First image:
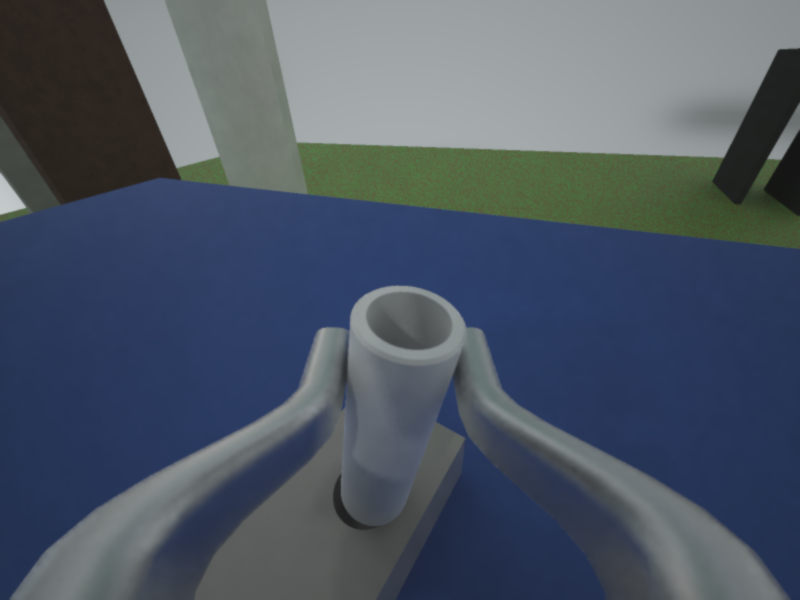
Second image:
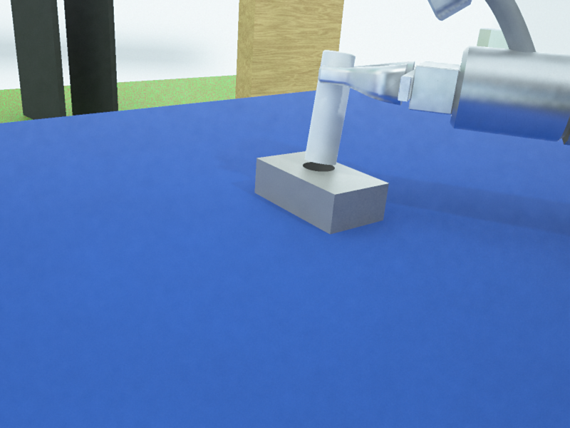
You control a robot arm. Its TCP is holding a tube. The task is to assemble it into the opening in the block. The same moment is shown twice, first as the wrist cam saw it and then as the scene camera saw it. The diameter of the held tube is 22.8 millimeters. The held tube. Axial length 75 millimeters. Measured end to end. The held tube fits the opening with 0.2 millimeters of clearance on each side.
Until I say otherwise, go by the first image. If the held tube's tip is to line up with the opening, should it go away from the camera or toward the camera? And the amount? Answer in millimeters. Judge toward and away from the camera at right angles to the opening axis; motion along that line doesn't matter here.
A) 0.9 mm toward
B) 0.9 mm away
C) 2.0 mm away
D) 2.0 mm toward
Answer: B
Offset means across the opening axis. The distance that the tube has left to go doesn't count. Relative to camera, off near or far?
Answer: Near
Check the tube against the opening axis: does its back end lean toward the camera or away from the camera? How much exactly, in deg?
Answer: Toward, 5°
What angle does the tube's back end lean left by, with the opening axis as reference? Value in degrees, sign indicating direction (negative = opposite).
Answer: -10
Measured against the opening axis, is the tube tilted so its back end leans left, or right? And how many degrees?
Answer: Right, 10°
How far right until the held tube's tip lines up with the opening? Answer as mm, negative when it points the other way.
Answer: -2.9
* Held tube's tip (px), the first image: (375, 486)
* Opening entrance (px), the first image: (367, 490)
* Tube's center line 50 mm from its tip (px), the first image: (393, 396)
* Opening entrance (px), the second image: (318, 166)
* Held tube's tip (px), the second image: (320, 161)
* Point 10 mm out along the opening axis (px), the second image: (320, 153)
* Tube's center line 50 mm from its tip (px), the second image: (332, 90)
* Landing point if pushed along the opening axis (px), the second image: (319, 165)
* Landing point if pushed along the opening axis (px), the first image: (375, 490)
